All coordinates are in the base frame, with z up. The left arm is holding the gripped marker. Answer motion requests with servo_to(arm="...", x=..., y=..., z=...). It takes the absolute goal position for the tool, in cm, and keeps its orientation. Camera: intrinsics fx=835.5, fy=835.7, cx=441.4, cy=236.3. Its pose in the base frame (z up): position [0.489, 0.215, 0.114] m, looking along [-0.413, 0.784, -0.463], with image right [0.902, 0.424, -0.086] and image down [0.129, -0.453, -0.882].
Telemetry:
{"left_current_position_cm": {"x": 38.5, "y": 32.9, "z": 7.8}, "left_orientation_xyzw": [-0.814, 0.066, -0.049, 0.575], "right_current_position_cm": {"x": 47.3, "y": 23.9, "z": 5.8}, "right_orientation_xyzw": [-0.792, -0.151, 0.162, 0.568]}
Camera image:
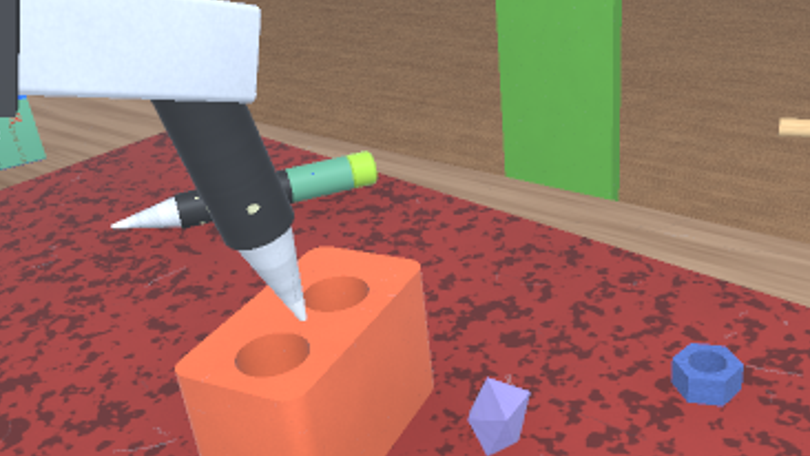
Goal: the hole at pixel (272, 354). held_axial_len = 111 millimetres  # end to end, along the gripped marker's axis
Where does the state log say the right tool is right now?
{"x": 47.3, "y": 23.9, "z": 5.8}
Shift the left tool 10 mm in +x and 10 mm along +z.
servo_to(arm="left", x=39.5, y=32.9, z=8.8)
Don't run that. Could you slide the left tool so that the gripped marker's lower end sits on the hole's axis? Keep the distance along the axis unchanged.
servo_to(arm="left", x=37.4, y=32.9, z=7.8)
